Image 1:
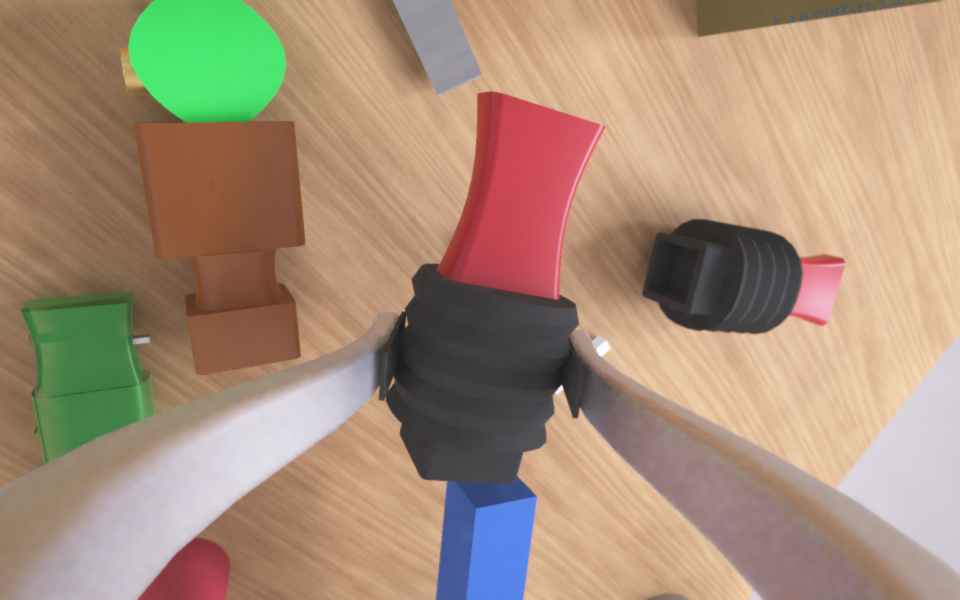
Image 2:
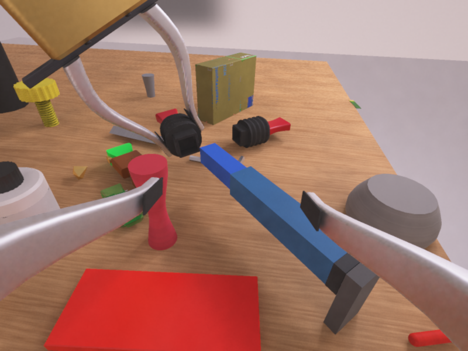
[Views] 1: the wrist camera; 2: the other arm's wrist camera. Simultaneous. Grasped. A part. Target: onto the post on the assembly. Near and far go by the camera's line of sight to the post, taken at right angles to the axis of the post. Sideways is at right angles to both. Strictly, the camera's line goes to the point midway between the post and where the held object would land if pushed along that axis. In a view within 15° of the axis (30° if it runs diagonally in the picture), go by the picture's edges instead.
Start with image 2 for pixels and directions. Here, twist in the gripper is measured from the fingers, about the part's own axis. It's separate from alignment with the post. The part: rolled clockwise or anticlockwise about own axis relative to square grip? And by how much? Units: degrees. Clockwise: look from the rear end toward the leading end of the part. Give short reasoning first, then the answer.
Across its leading end, its midline runs from (177, 149) to (198, 142)
Square in the fingers, that would run from (178, 152) to (197, 139)
So it's rolled about 20° anticlockwise
Final answer: 20 degrees anticlockwise

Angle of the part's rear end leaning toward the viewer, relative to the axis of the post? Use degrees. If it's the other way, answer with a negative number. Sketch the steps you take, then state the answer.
Leading end at (188, 145)
50 mm back along its center line: (173, 124)
If it were straight, that would be at (166, 126)
The difference has a component of 3.8 px away from the viewer
At about 0.8 px/mm, that's 3.8 / 0.8 = 4.7 mm
Its rear end leans asin(4.7 / 50) = 5° that way, so its leading end points toward the viewer
Final answer: -5

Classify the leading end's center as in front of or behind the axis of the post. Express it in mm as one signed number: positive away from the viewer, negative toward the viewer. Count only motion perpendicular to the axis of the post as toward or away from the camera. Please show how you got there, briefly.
Image 2: leading end at (188, 145), post at (207, 152)
Image 1: leading end at (455, 457), post at (491, 484)
Let g be the gap along the axis, d the offset away from image 2's camera, and s the offset downward in image 2
s ≈ 7.2 mm
In image 2 it looks 18.6 mm out along the axis: 0.67 g - 0.74 d + 0.02 s = 18.6
In image 1 it looks 4.7 mm out along the axis: 0.86 g + 0.51 d + 0.06 s = 4.7
Solving: g = 12.9 mm, d = -13.3 mm
Final answer: -13.3

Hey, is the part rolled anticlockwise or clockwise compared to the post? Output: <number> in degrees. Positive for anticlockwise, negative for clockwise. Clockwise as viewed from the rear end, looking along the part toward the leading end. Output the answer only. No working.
-7

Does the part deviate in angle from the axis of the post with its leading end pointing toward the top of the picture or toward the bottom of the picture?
Down

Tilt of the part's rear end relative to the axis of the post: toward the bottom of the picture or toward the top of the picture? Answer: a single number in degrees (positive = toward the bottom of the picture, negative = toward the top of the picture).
-7
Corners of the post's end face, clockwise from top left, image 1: (447, 472), (504, 462), (537, 496), (476, 508)
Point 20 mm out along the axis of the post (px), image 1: (499, 410)
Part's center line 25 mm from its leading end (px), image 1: (481, 353)
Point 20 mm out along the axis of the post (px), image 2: (197, 144)
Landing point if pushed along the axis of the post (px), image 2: (194, 151)
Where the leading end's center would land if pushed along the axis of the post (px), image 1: (450, 507)

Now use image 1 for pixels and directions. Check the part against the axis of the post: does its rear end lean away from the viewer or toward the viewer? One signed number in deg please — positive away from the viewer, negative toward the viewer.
+4

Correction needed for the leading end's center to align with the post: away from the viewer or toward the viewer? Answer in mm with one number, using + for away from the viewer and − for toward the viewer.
+12.0

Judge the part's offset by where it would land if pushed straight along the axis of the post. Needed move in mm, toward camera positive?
-12.0 mm
